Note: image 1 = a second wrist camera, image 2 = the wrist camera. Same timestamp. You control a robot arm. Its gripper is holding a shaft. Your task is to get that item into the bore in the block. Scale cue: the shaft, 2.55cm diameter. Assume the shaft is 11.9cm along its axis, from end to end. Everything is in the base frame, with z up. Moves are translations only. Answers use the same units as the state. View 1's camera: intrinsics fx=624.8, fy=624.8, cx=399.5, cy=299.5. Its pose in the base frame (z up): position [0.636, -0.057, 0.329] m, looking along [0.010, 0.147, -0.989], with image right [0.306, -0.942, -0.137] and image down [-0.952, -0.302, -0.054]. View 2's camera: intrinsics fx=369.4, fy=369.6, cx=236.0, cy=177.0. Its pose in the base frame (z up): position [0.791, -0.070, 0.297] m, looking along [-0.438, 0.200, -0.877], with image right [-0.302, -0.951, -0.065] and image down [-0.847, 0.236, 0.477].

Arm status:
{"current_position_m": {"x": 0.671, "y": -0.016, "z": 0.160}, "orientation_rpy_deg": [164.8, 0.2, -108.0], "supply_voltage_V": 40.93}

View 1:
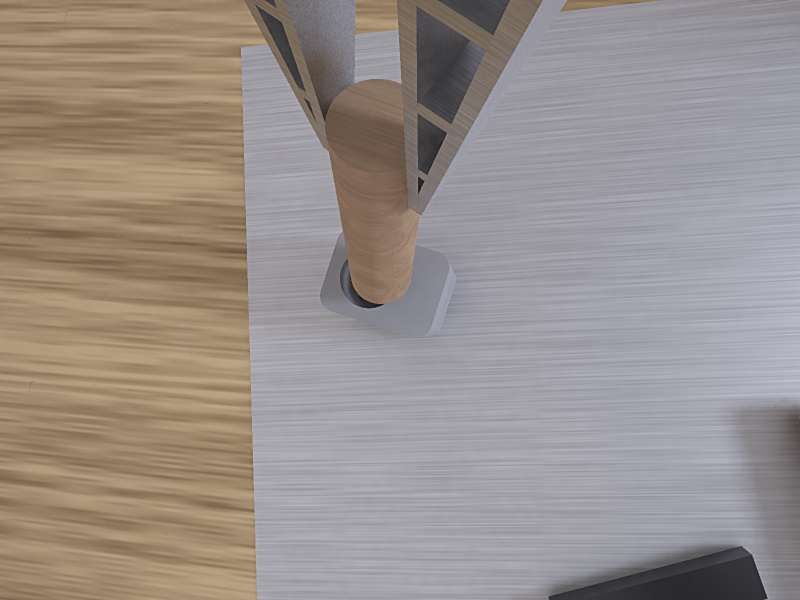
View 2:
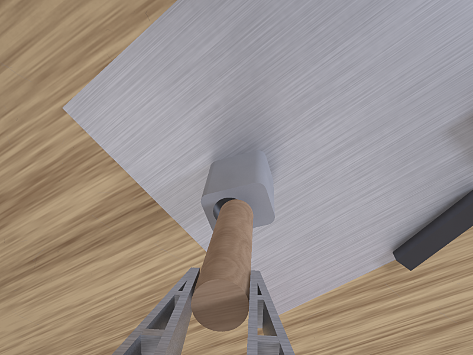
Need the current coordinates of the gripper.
{"x": 0.671, "y": -0.016, "z": 0.160}
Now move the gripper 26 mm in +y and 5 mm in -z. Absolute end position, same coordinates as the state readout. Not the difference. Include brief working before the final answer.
Now at {"x": 0.671, "y": -0.016, "z": 0.160}
Move by {"x": 0.000, "y": 0.026, "z": -0.005}
x: 0.671 + 0.000 = 0.671
y: -0.016 + 0.026 = 0.010
z: 0.160 - 0.005 = 0.155
Answer: {"x": 0.671, "y": 0.010, "z": 0.155}
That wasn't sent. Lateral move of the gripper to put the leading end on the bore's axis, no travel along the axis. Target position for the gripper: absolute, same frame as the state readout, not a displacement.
{"x": 0.668, "y": -0.009, "z": 0.160}
